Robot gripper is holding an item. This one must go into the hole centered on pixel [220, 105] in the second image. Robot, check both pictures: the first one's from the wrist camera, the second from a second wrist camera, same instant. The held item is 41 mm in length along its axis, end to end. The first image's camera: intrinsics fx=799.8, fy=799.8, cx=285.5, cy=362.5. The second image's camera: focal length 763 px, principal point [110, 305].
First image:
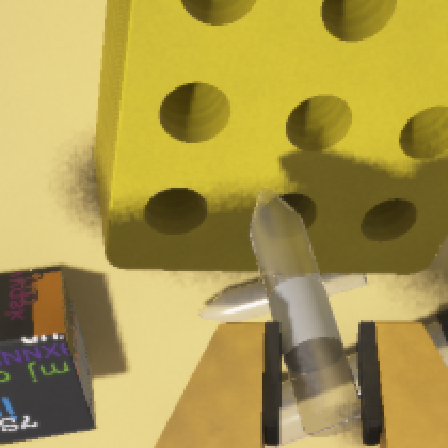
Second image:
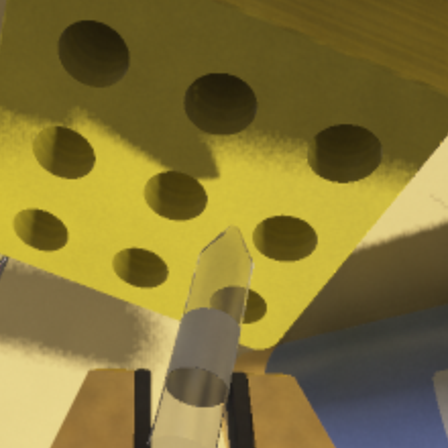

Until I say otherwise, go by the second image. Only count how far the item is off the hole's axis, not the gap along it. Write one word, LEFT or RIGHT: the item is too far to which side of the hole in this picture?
RIGHT
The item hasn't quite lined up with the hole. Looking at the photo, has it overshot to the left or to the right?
It has overshot to the right.
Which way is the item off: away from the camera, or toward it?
away
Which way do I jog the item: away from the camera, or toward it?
toward
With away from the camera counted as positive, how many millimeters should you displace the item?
-15.1 mm
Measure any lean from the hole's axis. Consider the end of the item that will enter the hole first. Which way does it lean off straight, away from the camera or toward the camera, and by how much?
Away from the camera, 2°
